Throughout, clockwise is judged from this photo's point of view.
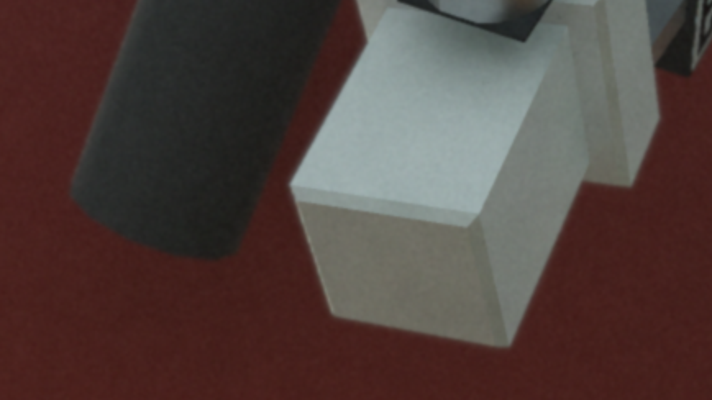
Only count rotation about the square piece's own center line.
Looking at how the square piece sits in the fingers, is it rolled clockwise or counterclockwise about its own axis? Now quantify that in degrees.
9° counterclockwise
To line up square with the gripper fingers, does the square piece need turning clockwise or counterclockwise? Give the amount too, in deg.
9° clockwise
